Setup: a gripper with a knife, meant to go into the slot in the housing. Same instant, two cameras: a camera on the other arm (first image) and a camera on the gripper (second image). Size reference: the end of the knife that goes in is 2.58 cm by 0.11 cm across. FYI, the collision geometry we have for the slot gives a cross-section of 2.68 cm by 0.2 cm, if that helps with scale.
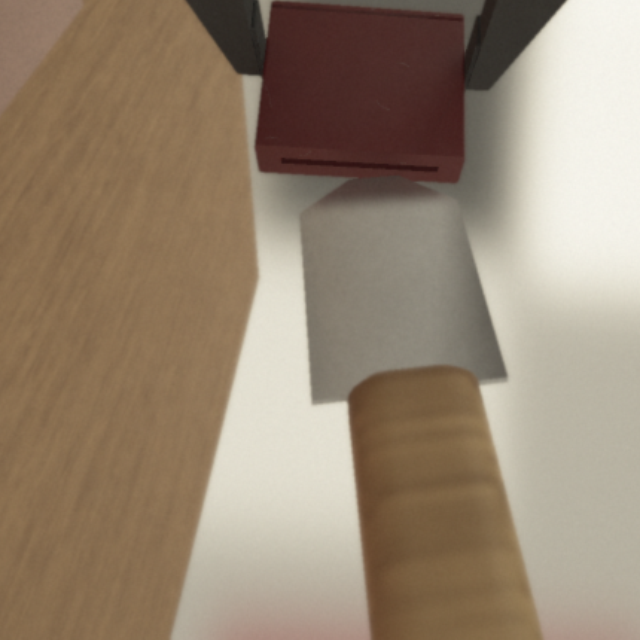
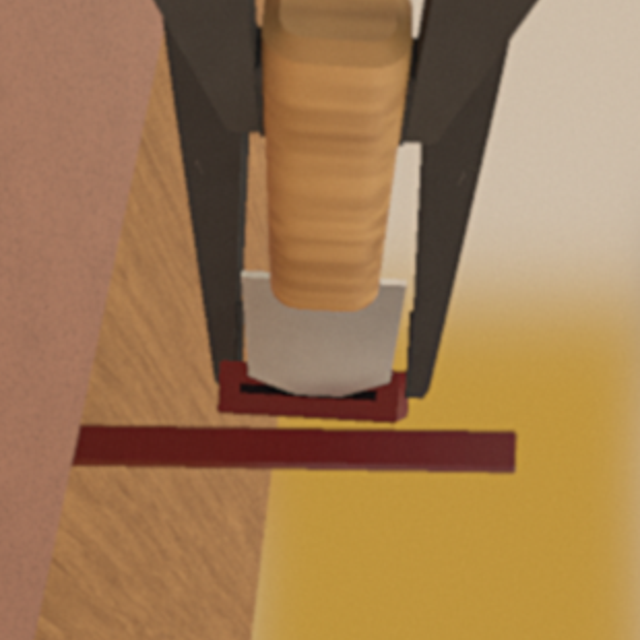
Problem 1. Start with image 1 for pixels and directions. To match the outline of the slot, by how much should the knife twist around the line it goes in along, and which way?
Clockwise, 2°.
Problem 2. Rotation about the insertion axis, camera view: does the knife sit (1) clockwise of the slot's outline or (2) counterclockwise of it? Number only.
2
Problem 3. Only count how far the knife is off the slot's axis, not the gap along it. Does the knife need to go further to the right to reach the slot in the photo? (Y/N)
N
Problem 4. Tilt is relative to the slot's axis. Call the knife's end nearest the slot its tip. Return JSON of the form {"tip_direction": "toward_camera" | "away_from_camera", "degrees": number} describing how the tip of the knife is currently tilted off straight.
{"tip_direction": "away_from_camera", "degrees": 26}
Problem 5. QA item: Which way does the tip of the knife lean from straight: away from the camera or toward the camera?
The tip leans 26° away from the camera.
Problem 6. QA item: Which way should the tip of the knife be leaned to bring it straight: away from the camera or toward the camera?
The tip should be leaned 26° toward the camera.
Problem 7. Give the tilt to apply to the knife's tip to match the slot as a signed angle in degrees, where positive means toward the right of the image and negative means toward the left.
+8°
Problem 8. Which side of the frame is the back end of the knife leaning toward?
Right
